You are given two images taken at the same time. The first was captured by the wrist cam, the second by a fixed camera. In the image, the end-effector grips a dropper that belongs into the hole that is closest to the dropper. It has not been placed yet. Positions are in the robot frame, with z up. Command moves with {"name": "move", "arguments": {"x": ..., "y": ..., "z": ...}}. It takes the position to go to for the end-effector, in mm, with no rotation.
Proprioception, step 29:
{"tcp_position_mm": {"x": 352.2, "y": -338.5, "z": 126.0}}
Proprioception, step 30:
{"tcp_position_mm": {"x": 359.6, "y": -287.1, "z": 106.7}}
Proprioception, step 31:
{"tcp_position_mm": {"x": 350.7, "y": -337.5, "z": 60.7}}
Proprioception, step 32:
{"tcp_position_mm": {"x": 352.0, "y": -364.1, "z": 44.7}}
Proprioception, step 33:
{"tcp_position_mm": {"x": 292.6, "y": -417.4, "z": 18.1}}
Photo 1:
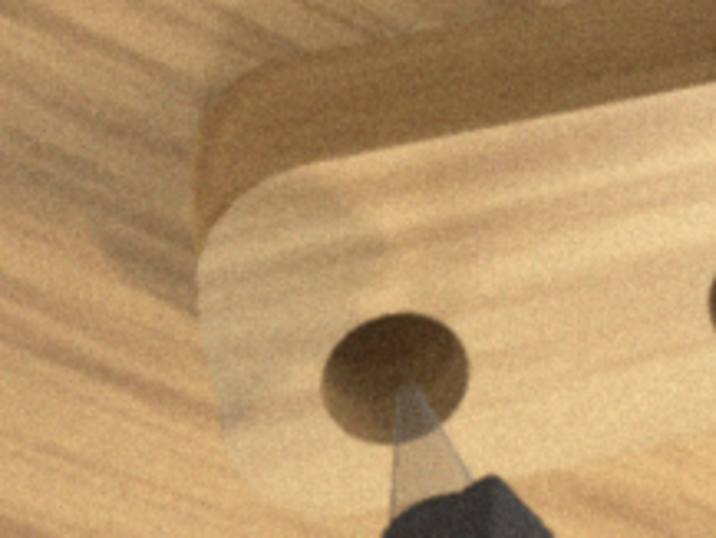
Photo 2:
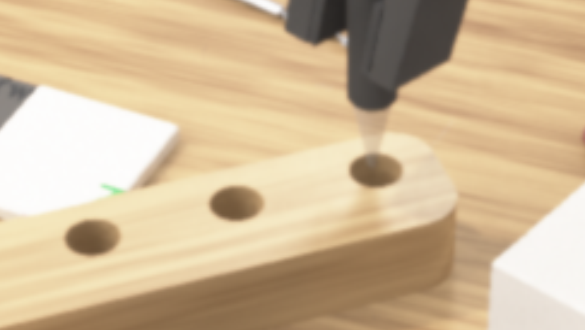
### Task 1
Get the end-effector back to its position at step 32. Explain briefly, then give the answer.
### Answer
Now at {"x": 292.6, "y": -417.4, "z": 18.1}
Move by {"x": 59.4, "y": 53.3, "z": 26.6}
x: 292.6 + 59.4 = 352.0
y: -417.4 + 53.3 = -364.1
z: 18.1 + 26.6 = 44.7
Answer: {"name": "move", "arguments": {"x": 352.0, "y": -364.1, "z": 44.7}}

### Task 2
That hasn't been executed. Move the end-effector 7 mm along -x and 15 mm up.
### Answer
{"name": "move", "arguments": {"x": 285.6, "y": -417.4, "z": 33.1}}
